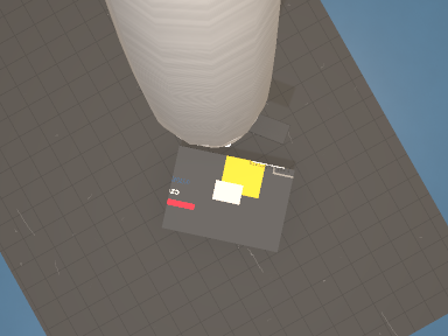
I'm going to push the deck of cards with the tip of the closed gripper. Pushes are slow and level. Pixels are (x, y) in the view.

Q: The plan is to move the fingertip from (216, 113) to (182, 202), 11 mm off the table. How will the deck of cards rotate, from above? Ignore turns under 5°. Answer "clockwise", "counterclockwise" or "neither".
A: counterclockwise
